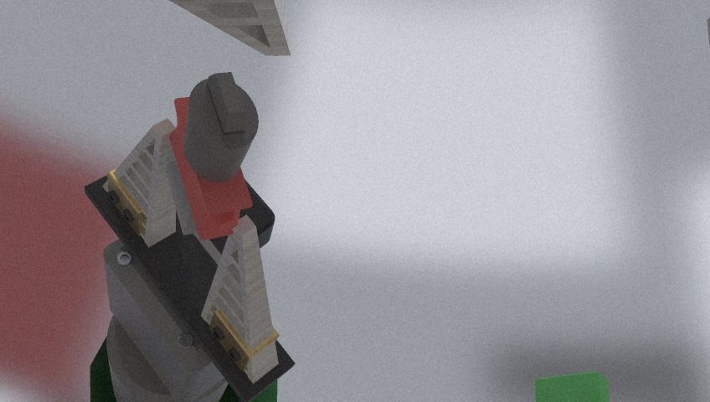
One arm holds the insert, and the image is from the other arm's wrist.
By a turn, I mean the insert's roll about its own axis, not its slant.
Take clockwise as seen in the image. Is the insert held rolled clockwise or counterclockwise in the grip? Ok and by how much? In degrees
Clockwise, 20°

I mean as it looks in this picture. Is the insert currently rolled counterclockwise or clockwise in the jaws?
Clockwise

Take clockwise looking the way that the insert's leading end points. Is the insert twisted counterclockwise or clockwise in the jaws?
Counterclockwise

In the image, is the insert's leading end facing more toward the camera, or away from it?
Toward

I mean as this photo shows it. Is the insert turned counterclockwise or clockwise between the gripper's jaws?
Clockwise
